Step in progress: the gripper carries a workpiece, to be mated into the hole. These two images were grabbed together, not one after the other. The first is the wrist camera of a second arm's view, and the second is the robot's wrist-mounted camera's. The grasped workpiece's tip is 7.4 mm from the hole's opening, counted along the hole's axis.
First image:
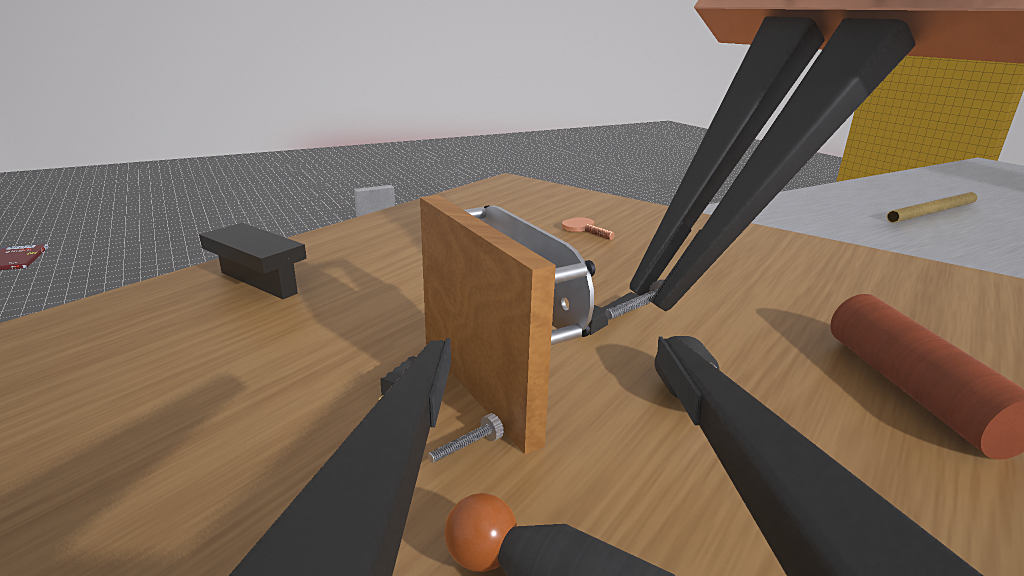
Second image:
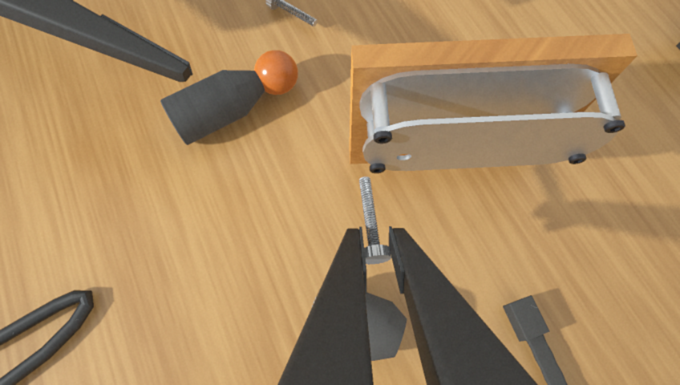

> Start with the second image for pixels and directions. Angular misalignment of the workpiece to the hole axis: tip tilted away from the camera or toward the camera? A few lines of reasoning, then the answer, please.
Tip at (364, 179)
20 mm back along its center line: (372, 234)
If it were straight, that would be at (368, 236)
The difference has a component of 1.3 px toward the camera
At about 0.83 px/mm, that's 1.3 / 0.83 = 1.6 mm
Its back end leans asin(1.6 / 20) = 5° that way, so its tip points away from the camera
Answer: Away

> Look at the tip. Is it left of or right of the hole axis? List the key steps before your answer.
Tip at (364, 179), hole at (403, 157)
Gap along the axis ≈ 7.4 mm
Pushed straight in, it lands at (363, 159)
Its miss has a component of 40.7 px left
Scale that way ≈ 2.92 px/mm
Offset = 40.7 / 2.92 = 13.9 mm
Answer: Left

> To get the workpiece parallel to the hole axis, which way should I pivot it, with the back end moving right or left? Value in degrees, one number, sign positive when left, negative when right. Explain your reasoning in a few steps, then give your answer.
Tip at (364, 179)
20 mm back along its center line: (372, 234)
If it were straight, that would be at (368, 236)
The difference has a component of 4.1 px right
At about 3.13 px/mm, that's 4.1 / 3.13 = 1.3 mm
Its back end leans asin(1.3 / 20) = 4° that way, so its tip points left
Answer: 4
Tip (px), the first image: (608, 314)
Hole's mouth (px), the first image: (568, 302)
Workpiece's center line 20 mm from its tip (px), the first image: (649, 297)
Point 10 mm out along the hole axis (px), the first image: (590, 297)
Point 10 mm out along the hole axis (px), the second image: (406, 184)
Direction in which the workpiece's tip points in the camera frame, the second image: [-0.11, -0.89, 0.44]
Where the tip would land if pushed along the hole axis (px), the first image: (592, 319)

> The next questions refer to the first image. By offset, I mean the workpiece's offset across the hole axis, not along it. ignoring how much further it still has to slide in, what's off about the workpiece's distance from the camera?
it's too close

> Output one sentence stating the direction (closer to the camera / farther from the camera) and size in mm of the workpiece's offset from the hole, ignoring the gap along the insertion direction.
The workpiece is 11.6 mm closer to the camera.
